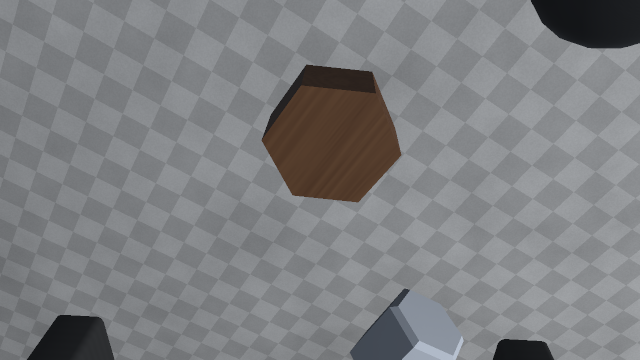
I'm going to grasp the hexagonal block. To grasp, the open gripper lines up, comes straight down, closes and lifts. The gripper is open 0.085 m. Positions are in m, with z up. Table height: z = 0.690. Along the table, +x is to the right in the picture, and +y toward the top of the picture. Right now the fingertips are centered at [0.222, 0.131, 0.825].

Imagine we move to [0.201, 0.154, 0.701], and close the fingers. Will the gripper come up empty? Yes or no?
Yes

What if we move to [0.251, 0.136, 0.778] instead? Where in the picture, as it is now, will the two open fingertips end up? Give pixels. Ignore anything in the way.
[268, 210] and [550, 224]
